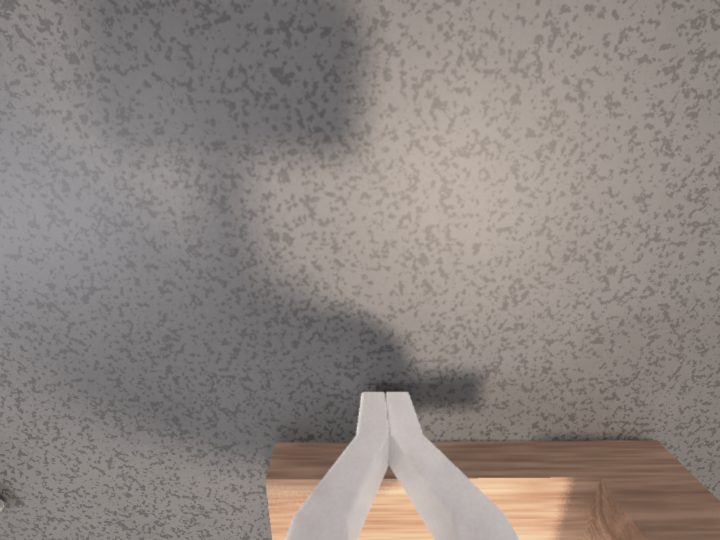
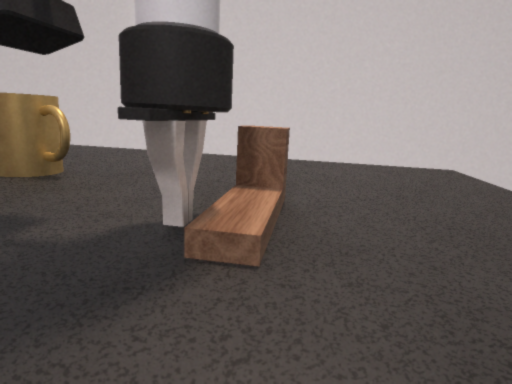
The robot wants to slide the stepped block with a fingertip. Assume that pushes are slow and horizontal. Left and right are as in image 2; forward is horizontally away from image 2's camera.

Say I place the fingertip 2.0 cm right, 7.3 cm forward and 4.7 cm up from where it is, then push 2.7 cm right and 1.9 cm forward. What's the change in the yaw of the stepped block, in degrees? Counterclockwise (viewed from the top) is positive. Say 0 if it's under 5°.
-13
